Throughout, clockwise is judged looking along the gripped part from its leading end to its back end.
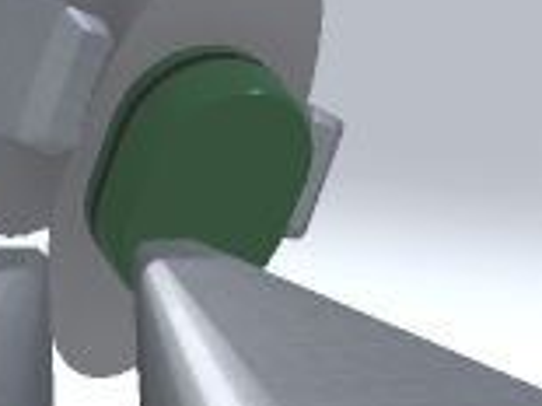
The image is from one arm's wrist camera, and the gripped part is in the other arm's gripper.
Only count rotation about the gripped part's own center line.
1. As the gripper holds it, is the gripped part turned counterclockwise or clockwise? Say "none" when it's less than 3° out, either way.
Counterclockwise

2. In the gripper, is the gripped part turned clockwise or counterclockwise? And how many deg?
13° counterclockwise
